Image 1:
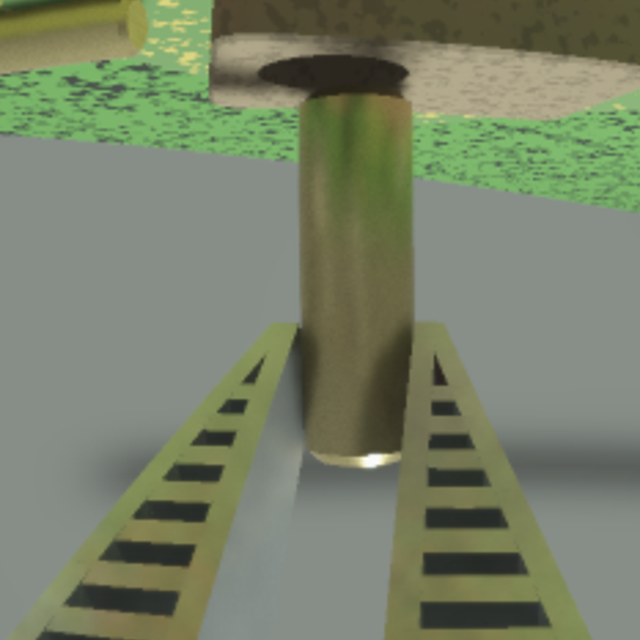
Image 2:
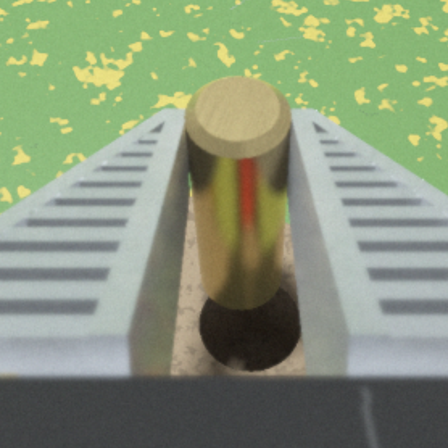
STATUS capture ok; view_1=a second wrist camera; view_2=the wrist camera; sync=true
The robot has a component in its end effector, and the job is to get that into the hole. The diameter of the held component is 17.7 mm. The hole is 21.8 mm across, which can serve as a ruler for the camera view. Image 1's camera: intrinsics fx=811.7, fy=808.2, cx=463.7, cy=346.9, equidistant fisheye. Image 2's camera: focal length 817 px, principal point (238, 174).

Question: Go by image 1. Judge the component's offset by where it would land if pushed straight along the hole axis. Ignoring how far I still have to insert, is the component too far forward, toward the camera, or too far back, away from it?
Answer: It's too far back.
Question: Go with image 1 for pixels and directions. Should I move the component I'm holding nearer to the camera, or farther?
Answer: I should move it nearer.
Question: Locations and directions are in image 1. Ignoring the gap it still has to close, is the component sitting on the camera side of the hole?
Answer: No
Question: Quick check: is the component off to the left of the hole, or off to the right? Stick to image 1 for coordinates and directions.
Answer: It's off to the right.
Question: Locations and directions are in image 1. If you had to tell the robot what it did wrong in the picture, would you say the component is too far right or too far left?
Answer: I'd say it's too far right.
